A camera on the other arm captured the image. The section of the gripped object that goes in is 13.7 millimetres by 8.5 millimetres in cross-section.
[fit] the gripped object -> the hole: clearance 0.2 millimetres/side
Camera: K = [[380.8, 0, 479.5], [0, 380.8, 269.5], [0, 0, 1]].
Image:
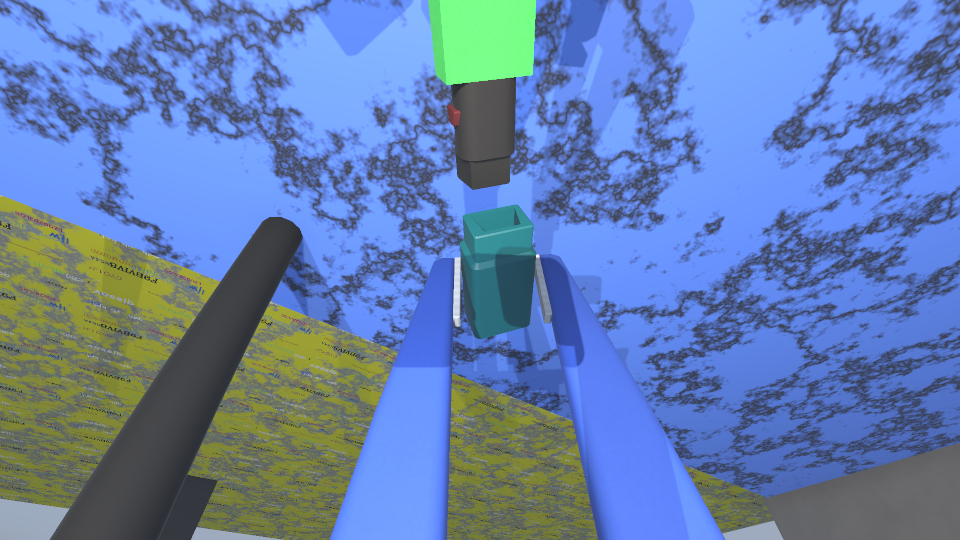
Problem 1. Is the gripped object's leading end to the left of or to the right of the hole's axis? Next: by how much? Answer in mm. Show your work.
Tip at (486, 180), hole at (497, 219)
Gap along the axis ≈ 12.3 mm
Pushed straight in, it lands at (486, 218)
Its miss has a component of 10.7 px to the left
Scale that way ≈ 3.43 px/mm
Offset = 10.7 / 3.43 = 3.1 mm
Final answer: 3.1 mm left
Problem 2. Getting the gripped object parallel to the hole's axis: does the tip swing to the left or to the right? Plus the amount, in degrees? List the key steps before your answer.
Tip at (486, 180)
30 mm back along its center line: (482, 54)
If it were straight, that would be at (483, 56)
The difference has a component of 1.5 px to the left
At about 4.54 px/mm, that's 1.5 / 4.54 = 0.3 mm
Its rear end leans asin(0.3 / 30) = 1° that way, so its tip points to the right
Final answer: 1° left
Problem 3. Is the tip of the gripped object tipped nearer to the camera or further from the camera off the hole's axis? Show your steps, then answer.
Tip at (486, 180)
30 mm back along its center line: (482, 54)
If it were straight, that would be at (483, 56)
The difference has a component of 1.6 px further from the camera
At about 1.07 px/mm, that's 1.6 / 1.07 = 1.5 mm
Its rear end leans asin(1.5 / 30) = 3° that way, so its tip points nearer to the camera
Final answer: Nearer
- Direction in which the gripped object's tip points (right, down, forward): [0.04, 0.78, 0.62]
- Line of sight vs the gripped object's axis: 65°
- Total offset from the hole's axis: 3.2 mm
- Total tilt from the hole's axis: 3°
